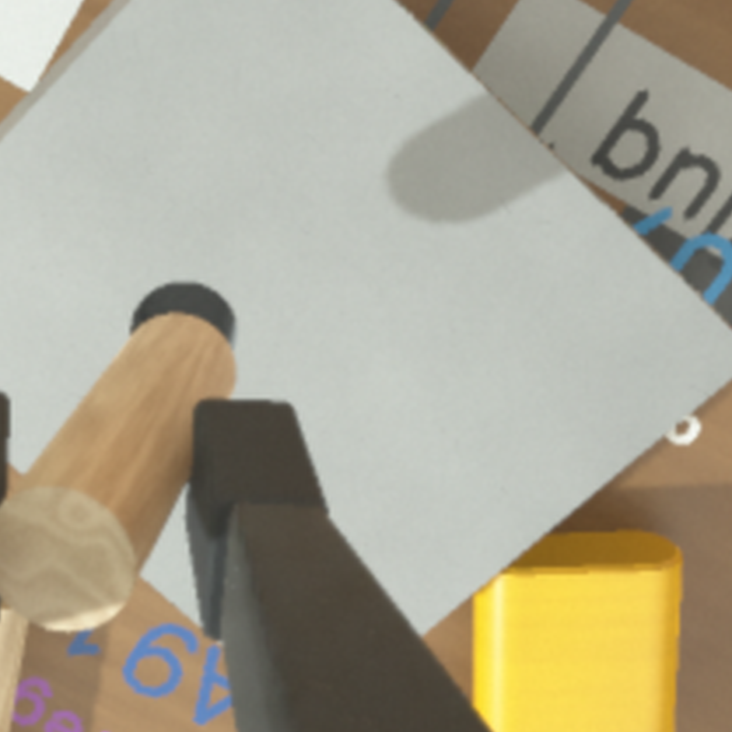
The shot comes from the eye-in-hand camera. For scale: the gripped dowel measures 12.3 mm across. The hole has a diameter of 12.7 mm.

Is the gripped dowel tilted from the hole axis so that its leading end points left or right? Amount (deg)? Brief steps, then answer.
Leading end at (178, 369)
30 mm back along its center line: (112, 475)
If it were straight, that would be at (176, 494)
The difference has a component of 65.0 px left
At about 11.42 px/mm, that's 65.0 / 11.42 = 5.7 mm
Its back end leans asin(5.7 / 30) = 11° that way, so its leading end points right
Answer: right, 11°
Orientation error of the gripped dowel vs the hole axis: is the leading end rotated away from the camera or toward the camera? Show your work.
Leading end at (178, 369)
30 mm back along its center line: (112, 475)
If it were straight, that would be at (176, 494)
The difference has a component of 14.6 px toward the camera
At about 10.33 px/mm, that's 14.6 / 10.33 = 1.4 mm
Its back end leans asin(1.4 / 30) = 3° that way, so its leading end points away from the camera
Answer: away
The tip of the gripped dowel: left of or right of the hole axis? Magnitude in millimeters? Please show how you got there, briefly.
Leading end at (178, 369), hole at (183, 332)
Gap along the axis ≈ 20.6 mm
Pushed straight in, it lands at (180, 305)
Its miss has a component of 3.9 px left
Scale that way ≈ 8.51 px/mm
Offset = 3.9 / 8.51 = 0.5 mm
Answer: left, 0.5 mm
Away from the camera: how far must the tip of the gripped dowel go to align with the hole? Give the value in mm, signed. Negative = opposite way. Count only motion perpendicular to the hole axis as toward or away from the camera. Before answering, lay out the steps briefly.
Leading end at (178, 369), hole at (183, 332)
Gap along the axis ≈ 20.6 mm
Pushed straight in, it lands at (180, 305)
Its miss has a component of 26.3 px toward the camera
Scale that way ≈ 7.98 px/mm
Offset = 26.3 / 7.98 = 3.3 mm
Answer: 3.3
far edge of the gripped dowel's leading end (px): (177, 423)
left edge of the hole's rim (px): (129, 331)
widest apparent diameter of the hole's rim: 108 px
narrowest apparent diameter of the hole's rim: 100 px
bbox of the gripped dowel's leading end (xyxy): [122, 313, 236, 423]
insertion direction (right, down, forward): [0.10, -0.34, 0.94]
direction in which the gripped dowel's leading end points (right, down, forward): [0.28, -0.28, 0.92]
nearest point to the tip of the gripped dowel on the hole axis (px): (182, 398)
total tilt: 11°
